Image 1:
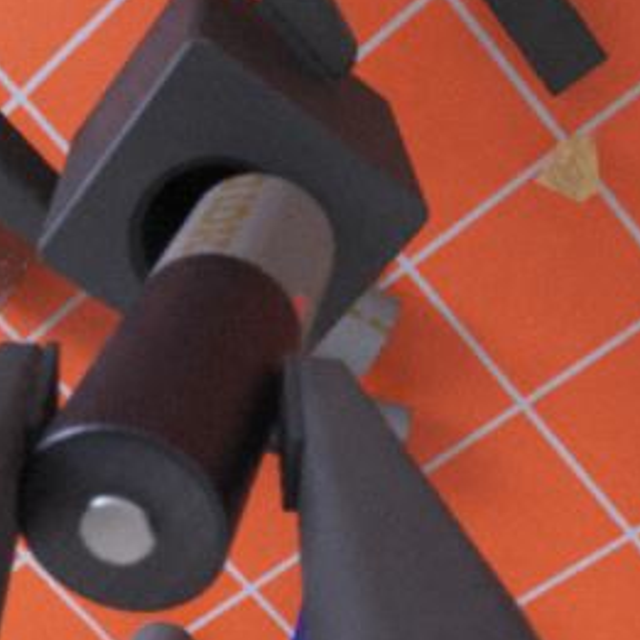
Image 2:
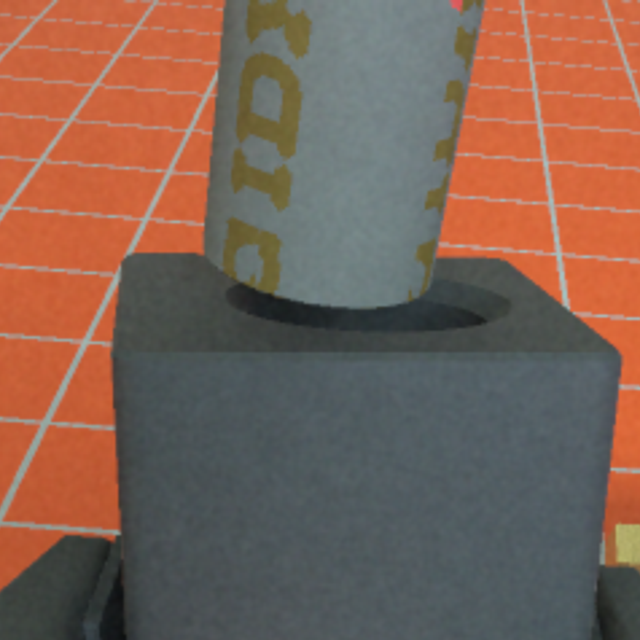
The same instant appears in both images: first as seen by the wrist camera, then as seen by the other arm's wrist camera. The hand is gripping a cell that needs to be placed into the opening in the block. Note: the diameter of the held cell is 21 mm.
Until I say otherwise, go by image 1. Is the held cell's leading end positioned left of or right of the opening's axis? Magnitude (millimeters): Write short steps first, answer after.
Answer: Leading end at [260, 245], opening at [217, 242]
Gap along the axis ≈ 2.2 mm
Pushed straight in, it lands at [260, 239]
Its miss has a component of 43.2 px right
Scale that way ≈ 7.02 px/mm
Offset = 43.2 / 7.02 = 6.2 mm
Answer: right, 6.2 mm
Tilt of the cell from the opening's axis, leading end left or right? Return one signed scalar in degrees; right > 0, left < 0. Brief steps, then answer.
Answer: Leading end at [260, 245]
50 mm back along its center line: [172, 419]
If it were straight, that would be at [272, 437]
The difference has a component of 99.3 px left
At about 9.4 px/mm, that's 99.3 / 9.4 = 10.6 mm
Its tail end leans asin(10.6 / 50) = 12° that way, so its leading end points right
Answer: 12
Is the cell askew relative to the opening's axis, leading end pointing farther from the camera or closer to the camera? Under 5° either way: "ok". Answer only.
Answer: ok
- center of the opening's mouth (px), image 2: [368, 299]
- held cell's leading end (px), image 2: [317, 264]
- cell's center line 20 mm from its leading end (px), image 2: [350, 31]
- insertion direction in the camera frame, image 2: [-0.04, 0.90, 0.44]
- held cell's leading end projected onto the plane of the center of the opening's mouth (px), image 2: [317, 288]
